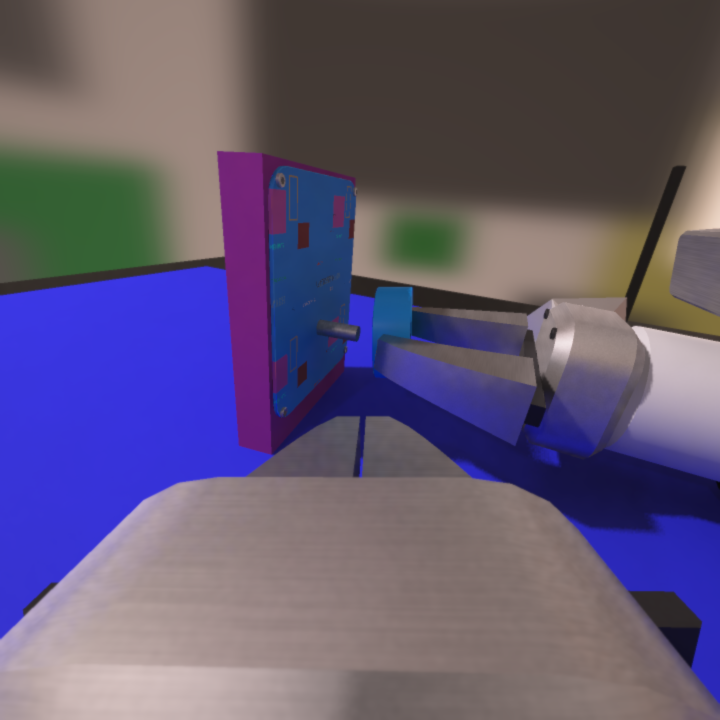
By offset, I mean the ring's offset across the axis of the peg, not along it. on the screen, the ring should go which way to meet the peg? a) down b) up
a

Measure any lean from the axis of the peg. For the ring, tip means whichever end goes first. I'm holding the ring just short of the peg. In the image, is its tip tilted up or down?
Down

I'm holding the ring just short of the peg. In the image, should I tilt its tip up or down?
Up

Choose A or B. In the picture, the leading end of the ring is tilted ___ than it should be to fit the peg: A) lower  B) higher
A

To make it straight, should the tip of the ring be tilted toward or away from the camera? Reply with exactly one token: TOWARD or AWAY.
AWAY

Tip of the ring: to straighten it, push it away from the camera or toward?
Away

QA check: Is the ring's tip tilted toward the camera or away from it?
The tip is tilted 6° toward the camera.
